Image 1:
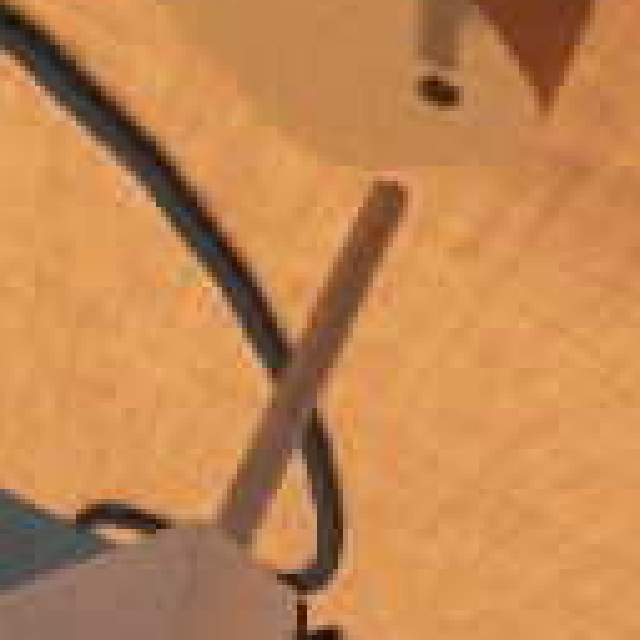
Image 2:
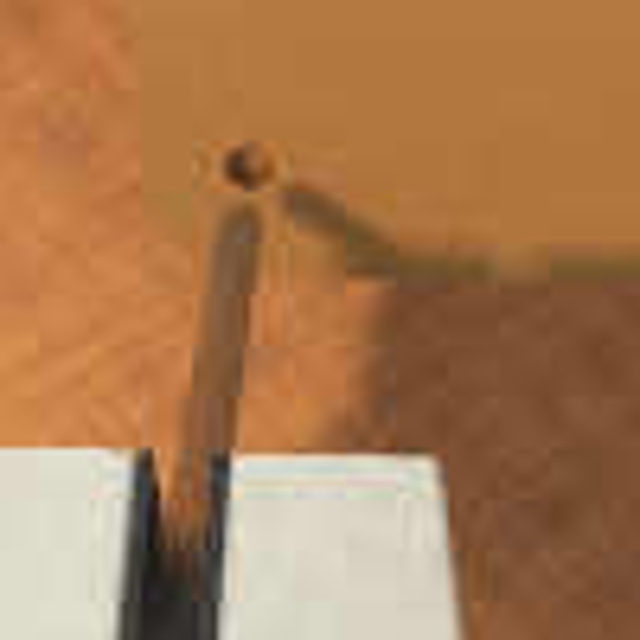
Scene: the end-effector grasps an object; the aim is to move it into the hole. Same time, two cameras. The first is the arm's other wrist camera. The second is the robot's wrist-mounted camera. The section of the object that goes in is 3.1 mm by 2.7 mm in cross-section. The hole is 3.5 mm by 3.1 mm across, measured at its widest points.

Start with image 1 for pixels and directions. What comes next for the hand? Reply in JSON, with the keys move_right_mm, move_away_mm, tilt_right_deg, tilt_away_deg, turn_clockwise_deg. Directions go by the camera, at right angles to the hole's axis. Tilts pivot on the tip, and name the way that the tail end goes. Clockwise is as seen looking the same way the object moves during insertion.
{"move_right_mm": 0.1, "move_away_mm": -0.1, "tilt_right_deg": 0, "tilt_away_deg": 0, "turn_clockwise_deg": 0}
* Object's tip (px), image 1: (392, 190)
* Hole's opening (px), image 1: (438, 93)
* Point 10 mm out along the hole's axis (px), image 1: (387, 202)
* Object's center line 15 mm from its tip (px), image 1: (311, 365)
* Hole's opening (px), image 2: (250, 169)
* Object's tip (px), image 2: (241, 221)
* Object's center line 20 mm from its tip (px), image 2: (219, 363)
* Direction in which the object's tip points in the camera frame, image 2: [-0.02, -0.50, 0.86]
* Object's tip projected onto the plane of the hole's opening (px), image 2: (250, 168)
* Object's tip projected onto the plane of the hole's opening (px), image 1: (437, 93)
